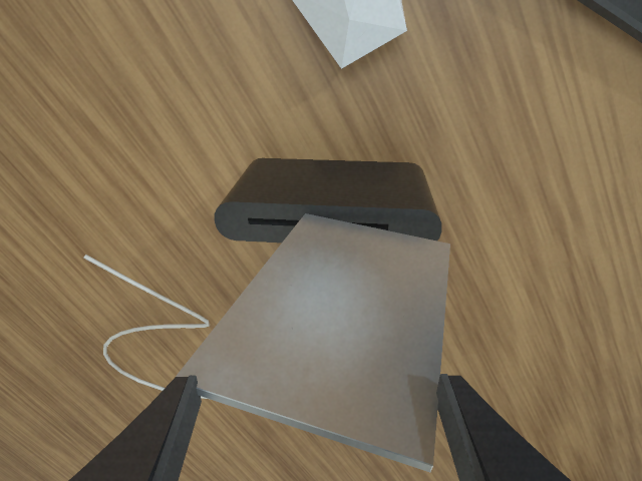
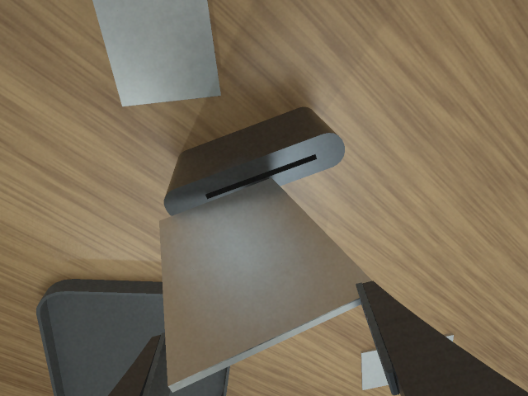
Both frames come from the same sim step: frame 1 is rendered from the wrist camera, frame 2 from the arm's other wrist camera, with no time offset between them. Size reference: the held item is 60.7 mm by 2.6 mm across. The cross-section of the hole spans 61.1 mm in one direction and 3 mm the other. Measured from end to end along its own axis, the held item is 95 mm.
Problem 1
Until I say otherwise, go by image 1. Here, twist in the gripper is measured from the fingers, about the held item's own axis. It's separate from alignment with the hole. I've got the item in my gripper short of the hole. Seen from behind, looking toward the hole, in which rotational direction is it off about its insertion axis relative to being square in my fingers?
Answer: Clockwise
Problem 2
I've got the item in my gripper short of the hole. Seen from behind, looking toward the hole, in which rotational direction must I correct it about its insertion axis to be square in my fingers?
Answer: Counter-clockwise
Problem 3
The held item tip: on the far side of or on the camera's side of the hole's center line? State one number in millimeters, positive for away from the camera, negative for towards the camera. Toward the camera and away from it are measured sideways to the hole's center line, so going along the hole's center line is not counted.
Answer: -2.8
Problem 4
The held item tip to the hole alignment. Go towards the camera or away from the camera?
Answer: away
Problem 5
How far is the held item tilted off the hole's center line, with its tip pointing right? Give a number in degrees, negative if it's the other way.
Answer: 12
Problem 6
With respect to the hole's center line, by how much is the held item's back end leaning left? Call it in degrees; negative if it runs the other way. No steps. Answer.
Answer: 12
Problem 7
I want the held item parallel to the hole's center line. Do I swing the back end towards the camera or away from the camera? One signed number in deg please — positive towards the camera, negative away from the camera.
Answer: 1
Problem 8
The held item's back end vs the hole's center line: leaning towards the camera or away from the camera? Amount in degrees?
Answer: 1 degree away
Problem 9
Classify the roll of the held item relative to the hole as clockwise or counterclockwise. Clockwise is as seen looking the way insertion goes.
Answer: clockwise
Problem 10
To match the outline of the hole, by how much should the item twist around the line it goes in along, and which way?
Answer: Anticlockwise, 4°.
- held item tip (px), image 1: [374, 230]
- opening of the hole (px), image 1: [317, 224]
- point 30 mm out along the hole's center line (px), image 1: [308, 260]
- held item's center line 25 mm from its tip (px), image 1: [361, 261]
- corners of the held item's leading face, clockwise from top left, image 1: [305, 213], [450, 243], [448, 249], [305, 218]
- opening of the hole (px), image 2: [260, 176]
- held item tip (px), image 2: [217, 200]
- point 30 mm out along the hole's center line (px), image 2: [267, 204]
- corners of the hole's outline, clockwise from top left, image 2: [204, 194], [315, 153], [317, 159], [207, 199]
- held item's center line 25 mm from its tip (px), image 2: [227, 222]
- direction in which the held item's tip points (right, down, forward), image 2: [-0.29, -0.37, 0.88]
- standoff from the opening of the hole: 6.3 mm
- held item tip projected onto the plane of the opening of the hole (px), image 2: [217, 195]
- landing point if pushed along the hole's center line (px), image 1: [374, 223]
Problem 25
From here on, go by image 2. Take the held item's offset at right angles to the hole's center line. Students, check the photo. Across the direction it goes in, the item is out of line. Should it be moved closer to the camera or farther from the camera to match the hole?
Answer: Closer
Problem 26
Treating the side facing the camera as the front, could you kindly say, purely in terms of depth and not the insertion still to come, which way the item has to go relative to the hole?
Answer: Toward the front
